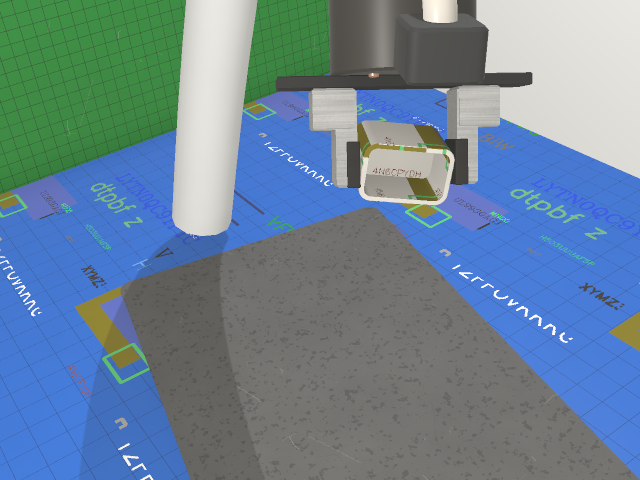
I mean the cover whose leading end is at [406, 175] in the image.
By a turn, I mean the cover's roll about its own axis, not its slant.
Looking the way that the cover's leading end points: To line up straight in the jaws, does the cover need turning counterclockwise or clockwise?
Clockwise
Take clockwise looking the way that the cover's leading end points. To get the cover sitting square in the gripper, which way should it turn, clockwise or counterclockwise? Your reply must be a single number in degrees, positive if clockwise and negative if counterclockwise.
6
